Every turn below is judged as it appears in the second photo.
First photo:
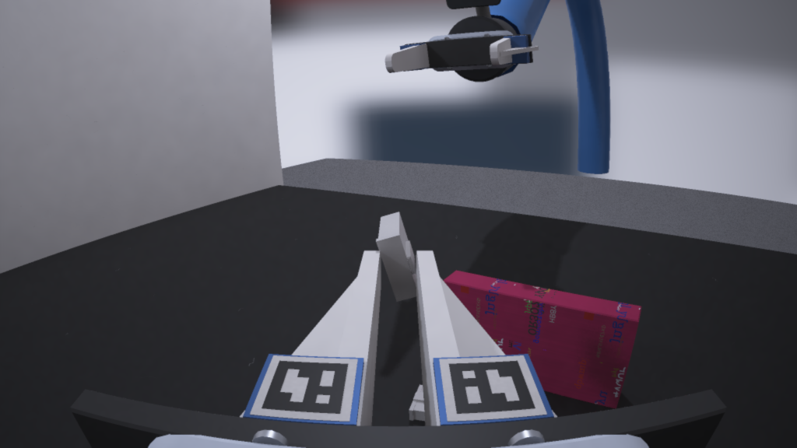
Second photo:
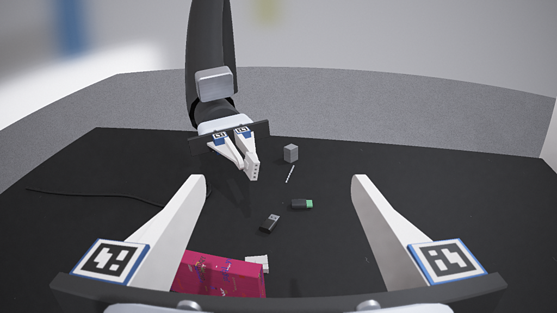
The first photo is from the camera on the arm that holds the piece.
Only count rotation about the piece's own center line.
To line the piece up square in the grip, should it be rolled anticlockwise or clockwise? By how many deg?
17° anticlockwise

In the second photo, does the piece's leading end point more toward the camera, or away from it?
toward

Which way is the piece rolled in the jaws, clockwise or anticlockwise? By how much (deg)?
17° clockwise
